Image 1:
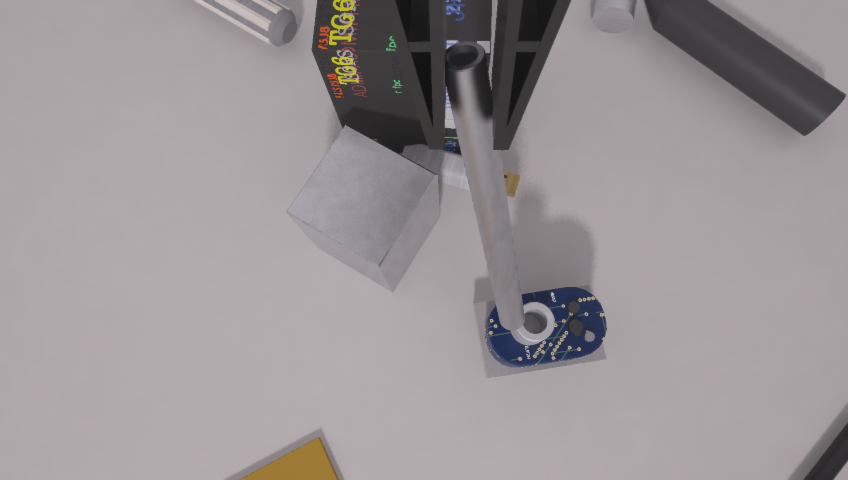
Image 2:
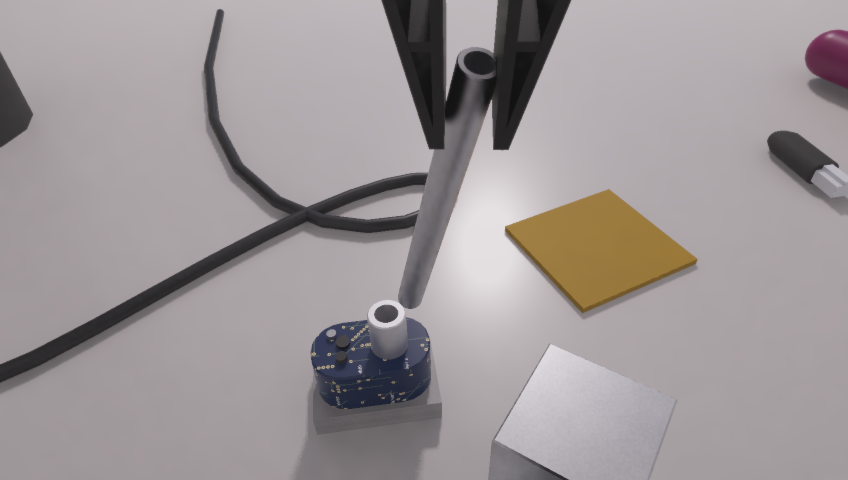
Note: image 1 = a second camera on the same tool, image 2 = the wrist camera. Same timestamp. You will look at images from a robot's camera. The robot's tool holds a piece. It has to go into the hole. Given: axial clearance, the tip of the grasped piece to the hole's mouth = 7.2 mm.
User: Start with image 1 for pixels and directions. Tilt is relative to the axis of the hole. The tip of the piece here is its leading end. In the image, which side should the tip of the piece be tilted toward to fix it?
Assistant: Left
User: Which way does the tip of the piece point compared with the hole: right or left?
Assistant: Right
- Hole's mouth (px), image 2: (386, 313)
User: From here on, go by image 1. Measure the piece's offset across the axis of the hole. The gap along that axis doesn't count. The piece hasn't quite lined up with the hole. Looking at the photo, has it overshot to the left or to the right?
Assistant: It has overshot to the left.
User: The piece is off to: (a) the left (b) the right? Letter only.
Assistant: a
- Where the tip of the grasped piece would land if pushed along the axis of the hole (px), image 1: (509, 321)
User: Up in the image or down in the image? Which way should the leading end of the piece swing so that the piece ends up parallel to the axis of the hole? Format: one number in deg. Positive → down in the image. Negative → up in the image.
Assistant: -19
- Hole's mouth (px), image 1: (534, 321)
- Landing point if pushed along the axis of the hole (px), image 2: (411, 313)
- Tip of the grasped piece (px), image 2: (409, 297)
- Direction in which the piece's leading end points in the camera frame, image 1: [0.21, 0.55, 0.81]
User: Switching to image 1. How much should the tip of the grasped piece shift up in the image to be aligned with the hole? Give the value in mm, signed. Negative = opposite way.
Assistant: 0.1
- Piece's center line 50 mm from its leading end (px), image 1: (493, 221)
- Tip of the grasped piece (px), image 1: (512, 318)
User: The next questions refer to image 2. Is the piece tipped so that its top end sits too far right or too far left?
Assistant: right
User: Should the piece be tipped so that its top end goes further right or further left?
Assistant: left
